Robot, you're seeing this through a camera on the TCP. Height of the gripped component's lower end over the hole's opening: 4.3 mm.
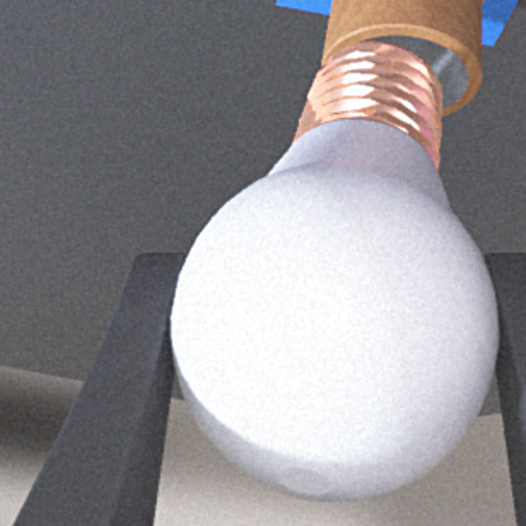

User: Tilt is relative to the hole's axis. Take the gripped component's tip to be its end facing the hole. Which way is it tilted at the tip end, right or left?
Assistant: right
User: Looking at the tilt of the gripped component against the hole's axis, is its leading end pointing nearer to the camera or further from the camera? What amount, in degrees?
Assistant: further, 20 deg
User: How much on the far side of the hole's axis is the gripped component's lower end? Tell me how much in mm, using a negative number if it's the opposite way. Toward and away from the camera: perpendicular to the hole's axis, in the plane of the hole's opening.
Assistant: 0
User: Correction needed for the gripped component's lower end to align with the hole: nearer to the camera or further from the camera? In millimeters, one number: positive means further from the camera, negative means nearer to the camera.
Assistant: 0
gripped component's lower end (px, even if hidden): (376, 95)
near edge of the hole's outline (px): (405, 35)
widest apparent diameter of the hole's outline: 134 px
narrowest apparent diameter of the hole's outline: 80 px
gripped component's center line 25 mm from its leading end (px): (361, 178)
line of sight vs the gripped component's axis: 35 deg
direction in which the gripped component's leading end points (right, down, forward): [0.15, -0.60, 0.78]
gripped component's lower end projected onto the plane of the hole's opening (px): (378, 77)
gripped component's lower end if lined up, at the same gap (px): (398, 96)
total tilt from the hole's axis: 21 deg
